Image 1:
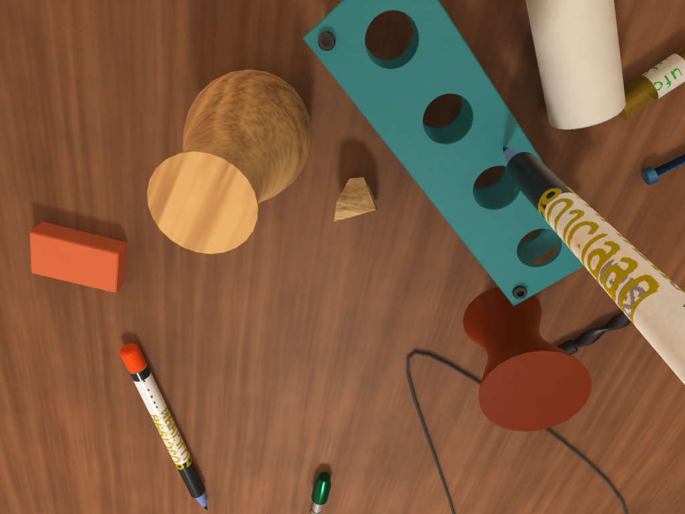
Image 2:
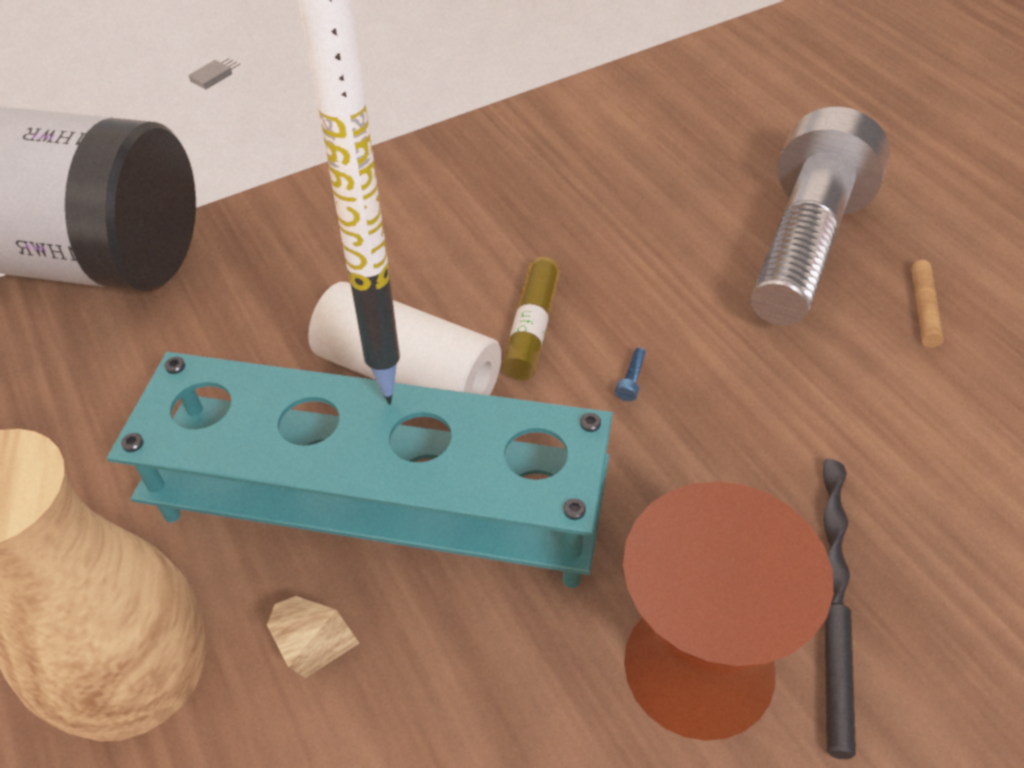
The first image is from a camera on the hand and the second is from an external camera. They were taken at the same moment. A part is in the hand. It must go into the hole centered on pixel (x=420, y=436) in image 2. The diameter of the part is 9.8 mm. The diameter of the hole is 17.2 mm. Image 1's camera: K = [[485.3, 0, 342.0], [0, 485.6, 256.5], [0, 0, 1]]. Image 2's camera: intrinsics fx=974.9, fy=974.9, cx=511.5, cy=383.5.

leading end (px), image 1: (504, 148)
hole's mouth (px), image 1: (496, 188)
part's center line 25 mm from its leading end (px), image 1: (527, 172)
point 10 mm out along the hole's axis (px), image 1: (503, 198)
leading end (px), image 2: (389, 403)
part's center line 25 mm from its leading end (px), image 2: (379, 342)
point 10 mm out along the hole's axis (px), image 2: (416, 414)
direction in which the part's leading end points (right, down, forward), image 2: [0.01, 0.65, 0.76]
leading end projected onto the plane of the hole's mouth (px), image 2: (389, 404)
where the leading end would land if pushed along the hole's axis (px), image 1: (503, 148)

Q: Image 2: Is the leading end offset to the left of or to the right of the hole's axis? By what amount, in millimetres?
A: 6.7 mm left

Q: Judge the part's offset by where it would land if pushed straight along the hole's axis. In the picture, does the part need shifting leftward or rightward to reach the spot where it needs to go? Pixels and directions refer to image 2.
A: It needs shifting rightward.

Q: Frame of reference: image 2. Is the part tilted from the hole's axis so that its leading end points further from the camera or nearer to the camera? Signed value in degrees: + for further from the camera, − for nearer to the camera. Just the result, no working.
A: -1

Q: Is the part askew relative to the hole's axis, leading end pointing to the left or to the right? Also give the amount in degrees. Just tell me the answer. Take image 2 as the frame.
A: 1° left

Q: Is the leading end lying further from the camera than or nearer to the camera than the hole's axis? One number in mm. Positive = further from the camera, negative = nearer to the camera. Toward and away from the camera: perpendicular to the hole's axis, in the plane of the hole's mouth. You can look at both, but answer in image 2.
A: +13.4

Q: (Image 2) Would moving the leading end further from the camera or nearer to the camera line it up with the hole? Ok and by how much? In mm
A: 13.4 mm nearer

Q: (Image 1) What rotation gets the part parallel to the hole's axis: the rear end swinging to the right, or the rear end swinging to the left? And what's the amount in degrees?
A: 1° left
